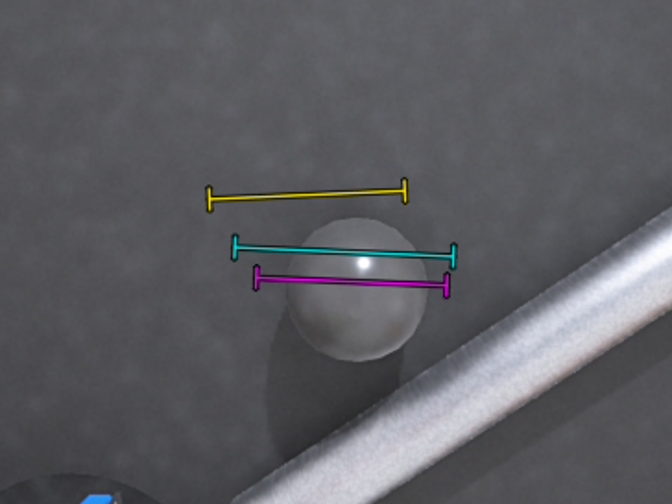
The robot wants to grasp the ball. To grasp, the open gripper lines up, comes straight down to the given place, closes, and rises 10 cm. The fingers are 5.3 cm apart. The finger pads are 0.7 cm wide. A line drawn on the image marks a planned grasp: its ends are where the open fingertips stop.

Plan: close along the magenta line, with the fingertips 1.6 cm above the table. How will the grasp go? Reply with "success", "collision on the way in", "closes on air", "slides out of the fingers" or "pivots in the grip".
success
